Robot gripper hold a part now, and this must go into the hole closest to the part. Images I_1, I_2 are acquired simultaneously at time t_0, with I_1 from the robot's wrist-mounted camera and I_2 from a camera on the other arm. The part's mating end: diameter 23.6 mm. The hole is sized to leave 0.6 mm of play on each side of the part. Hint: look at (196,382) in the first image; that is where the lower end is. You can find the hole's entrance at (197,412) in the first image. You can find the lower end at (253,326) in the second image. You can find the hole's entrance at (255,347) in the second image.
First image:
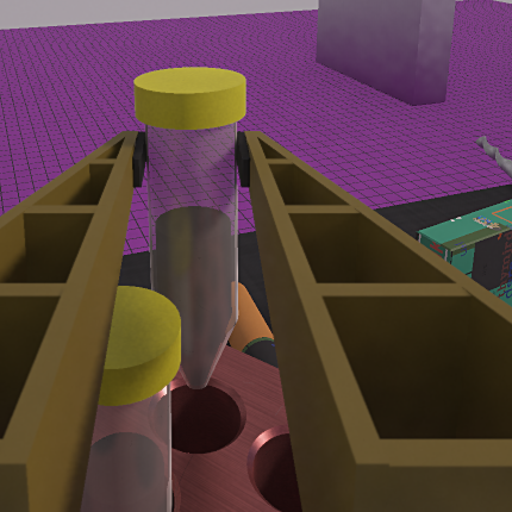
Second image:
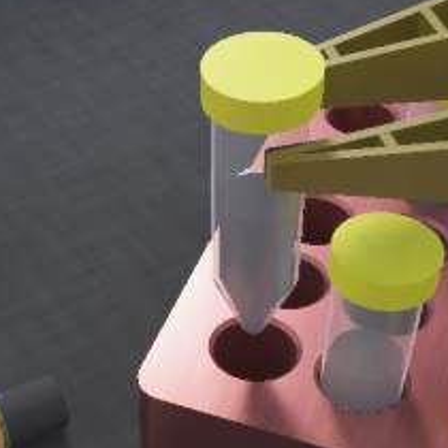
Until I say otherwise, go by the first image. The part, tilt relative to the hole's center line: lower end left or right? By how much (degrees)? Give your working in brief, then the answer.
Lower end at (196,382)
50 mm back along its center line: (192,216)
If it were straight, that would be at (197,220)
The difference has a component of 4.5 px left
At about 3.79 px/mm, that's 4.5 / 3.79 = 1.2 mm
Its back end leans asin(1.2 / 50) = 1° that way, so its lower end points right
Final answer: right, 1 degree
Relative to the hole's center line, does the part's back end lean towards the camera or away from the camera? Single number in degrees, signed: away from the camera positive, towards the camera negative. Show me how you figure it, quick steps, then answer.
If it were straight, the part would be seen about 49° from end-on
It's seen about 51° from end-on
Its back end leans 51 - 49 = 2° away from the camera, so its lower end points towards the camera
Final answer: 2
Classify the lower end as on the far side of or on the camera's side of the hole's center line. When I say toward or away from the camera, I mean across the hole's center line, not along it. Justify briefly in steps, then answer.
The first image: lower end at (196,382), hole at (197,412)
The second image: lower end at (253,326), hole at (255,347)
Let g be the gap along the axis, d the offset away from the first image's camera, and s the offset to the right in the first image
s ≈ 0.0 mm
In the first image it looks 7.3 mm out along the axis: 0.73 g + 0.69 d = 7.3
In the second image it looks -1.1 mm across the axis (right is positive): -0.94 d - 0.33 s = -1.1
Solving: g = 8.9 mm, d = 1.2 mm
Final answer: far side
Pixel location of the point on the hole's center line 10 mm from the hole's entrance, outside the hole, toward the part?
(197,382)
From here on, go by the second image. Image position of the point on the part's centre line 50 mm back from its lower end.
(257,192)
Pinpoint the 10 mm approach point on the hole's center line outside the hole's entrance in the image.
(257,323)
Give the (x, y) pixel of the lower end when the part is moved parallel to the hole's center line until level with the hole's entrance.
(251,347)
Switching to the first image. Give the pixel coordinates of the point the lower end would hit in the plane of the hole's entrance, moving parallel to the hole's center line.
(196,408)
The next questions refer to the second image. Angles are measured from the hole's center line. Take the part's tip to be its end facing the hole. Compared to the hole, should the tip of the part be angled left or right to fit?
Left.
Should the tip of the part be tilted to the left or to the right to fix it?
The tip should be tilted to the left.
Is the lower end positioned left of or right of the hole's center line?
left
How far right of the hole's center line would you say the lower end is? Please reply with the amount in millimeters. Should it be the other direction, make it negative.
-1.1
